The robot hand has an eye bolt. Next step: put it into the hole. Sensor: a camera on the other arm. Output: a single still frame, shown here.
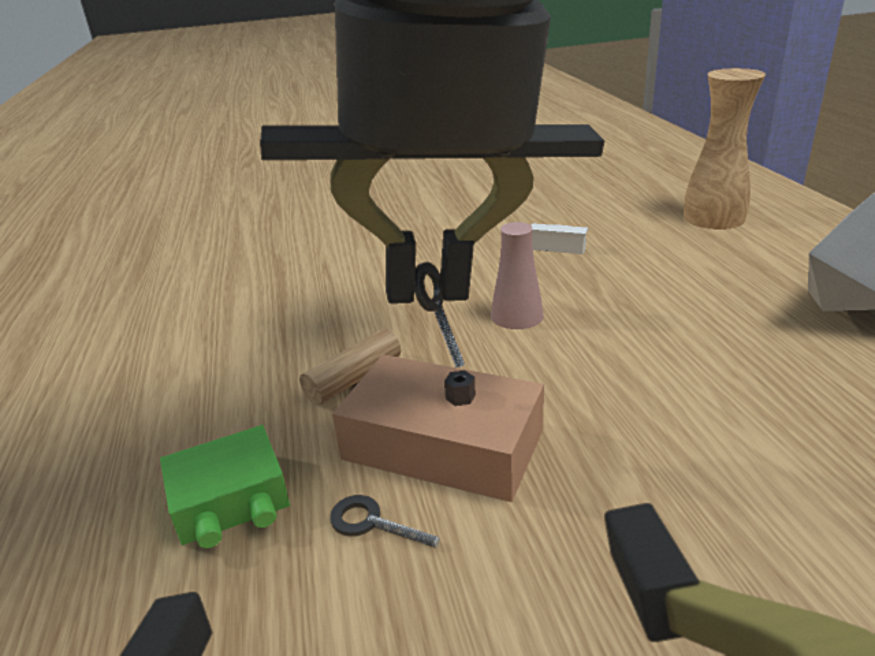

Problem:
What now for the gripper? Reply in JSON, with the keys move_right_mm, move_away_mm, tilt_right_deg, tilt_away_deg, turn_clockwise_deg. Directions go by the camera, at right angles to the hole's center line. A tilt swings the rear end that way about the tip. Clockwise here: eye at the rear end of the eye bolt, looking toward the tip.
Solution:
{"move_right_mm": -0.5, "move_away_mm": 1.4, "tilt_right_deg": 17, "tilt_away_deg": -11, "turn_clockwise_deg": 0}
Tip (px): (460, 365)
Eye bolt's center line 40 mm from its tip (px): (422, 268)
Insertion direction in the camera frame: [0.07, 0.85, 0.52]
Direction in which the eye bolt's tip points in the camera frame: [0.35, 0.88, 0.33]
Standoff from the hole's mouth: 7 mm
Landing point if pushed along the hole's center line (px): (461, 380)
